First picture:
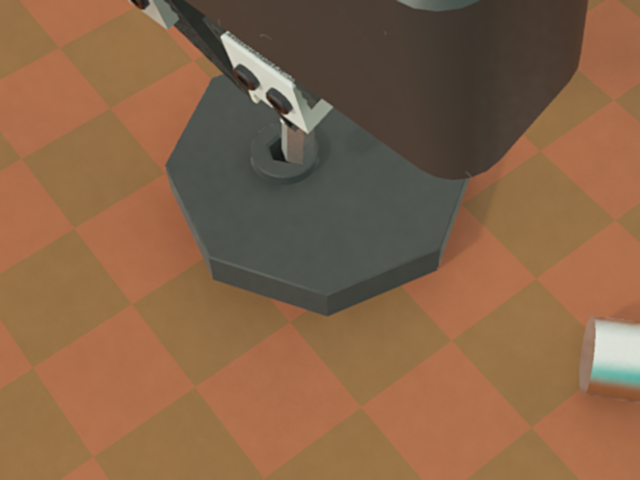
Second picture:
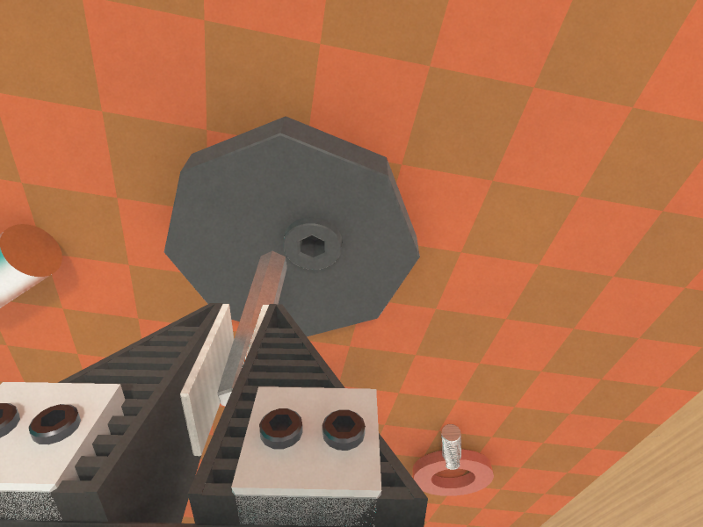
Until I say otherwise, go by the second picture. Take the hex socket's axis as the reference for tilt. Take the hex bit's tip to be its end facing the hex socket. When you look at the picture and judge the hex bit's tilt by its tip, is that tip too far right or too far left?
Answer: The tip is too far right.
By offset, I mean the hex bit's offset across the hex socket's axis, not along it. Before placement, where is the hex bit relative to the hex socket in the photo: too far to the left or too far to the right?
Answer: It's too far to the left.
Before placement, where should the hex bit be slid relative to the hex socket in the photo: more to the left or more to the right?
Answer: It should be slid more to the right.
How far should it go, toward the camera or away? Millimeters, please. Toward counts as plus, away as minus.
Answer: -2.4 mm
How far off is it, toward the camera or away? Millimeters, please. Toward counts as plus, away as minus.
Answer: +2.4 mm
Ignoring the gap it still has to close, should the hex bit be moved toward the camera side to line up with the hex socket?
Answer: No
